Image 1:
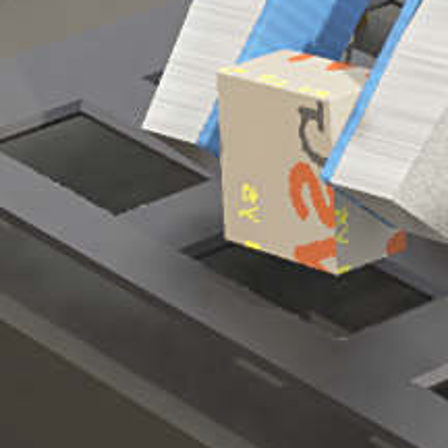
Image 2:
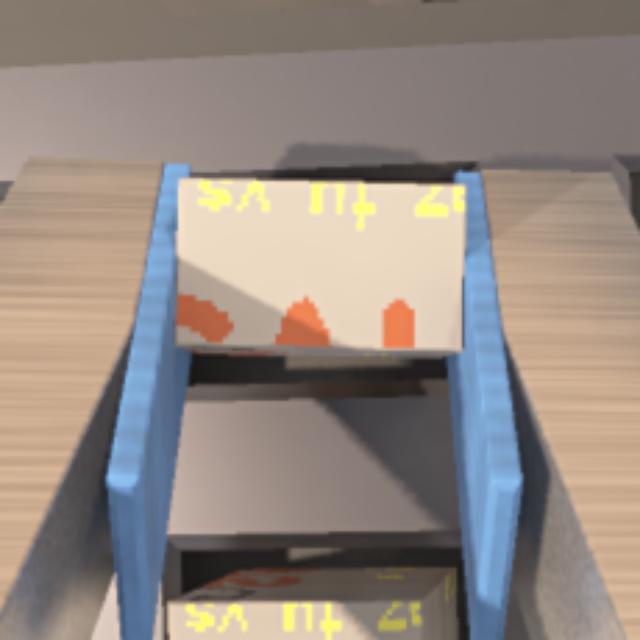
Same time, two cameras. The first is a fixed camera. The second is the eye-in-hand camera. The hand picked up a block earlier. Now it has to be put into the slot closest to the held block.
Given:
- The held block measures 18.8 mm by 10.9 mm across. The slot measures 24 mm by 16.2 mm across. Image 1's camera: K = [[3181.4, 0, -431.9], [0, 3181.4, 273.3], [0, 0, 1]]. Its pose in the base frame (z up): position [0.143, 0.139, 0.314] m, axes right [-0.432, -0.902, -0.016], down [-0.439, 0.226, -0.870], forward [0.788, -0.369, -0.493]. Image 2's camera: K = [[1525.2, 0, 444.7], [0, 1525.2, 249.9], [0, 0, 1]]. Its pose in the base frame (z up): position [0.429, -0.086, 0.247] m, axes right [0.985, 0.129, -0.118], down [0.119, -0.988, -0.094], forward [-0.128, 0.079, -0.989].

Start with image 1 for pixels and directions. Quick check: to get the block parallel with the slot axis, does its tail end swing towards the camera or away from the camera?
Towards
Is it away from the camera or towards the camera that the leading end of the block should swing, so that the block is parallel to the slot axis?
Away
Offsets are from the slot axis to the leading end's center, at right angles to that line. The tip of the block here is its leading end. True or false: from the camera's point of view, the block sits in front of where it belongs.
False
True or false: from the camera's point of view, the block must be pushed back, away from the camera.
False
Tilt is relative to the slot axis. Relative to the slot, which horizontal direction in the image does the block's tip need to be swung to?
Left
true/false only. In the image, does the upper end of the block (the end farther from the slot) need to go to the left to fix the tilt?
false
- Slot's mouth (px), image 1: [312, 271]
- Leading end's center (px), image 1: [314, 244]
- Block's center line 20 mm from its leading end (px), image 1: [307, 84]
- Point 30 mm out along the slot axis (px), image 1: [338, 43]
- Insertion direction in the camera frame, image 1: [0.02, 0.87, 0.49]
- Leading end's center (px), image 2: [321, 286]
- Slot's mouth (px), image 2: [319, 282]
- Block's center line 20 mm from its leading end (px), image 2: [321, 266]
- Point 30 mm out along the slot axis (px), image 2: [222, 246]
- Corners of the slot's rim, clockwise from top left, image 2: [174, 189], [464, 177], [469, 378], [176, 386]
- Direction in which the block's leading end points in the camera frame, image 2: [-0.08, 0.09, 0.99]
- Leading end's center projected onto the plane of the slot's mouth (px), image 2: [328, 289]
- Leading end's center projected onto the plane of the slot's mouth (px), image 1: [311, 267]
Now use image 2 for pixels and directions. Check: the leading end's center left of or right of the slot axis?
Right
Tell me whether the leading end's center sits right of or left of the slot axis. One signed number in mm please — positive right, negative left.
1
